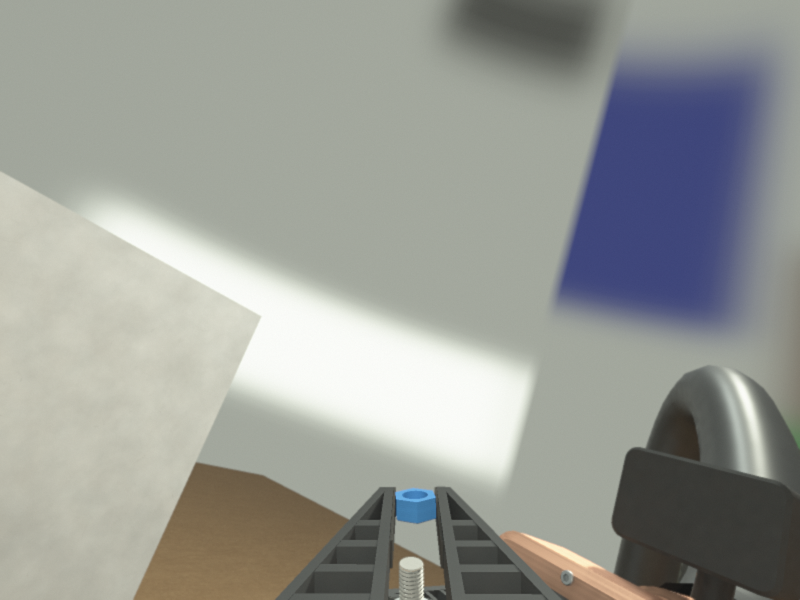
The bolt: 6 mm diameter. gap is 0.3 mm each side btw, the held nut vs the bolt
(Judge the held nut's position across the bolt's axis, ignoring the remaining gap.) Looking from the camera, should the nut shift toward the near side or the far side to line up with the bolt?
Near side
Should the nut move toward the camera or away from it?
toward
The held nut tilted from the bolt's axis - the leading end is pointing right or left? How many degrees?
1° right
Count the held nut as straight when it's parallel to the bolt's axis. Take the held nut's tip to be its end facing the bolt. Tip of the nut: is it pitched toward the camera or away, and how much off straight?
Toward, 5°
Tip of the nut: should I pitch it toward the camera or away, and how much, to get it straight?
Away, 5°
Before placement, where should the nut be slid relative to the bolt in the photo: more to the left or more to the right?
It should be slid more to the left.
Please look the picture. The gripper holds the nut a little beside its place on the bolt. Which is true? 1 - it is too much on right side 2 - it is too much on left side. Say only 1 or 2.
1
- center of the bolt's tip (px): [411, 563]
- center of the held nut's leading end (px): [415, 516]
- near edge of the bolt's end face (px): [411, 569]
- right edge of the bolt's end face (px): [423, 563]
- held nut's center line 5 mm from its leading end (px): [415, 495]
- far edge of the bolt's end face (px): [411, 556]
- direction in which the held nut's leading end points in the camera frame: [0.03, 0.99, -0.10]
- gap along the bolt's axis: 10.0 mm
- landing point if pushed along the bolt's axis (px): [415, 556]
